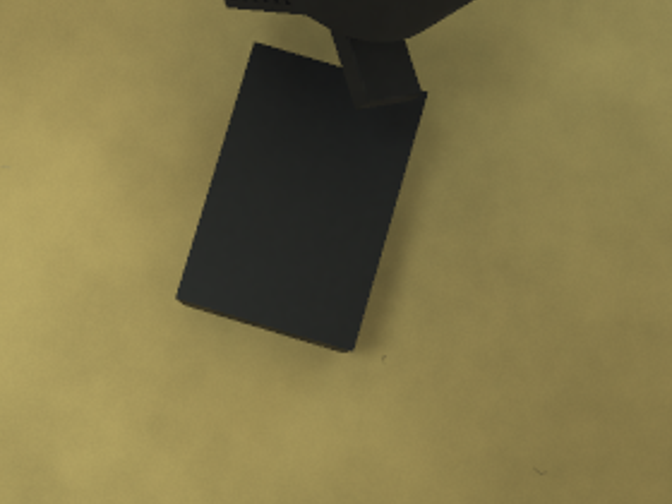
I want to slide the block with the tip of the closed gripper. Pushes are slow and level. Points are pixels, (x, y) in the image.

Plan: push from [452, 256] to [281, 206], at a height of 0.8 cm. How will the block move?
It slides along with almost no turn.
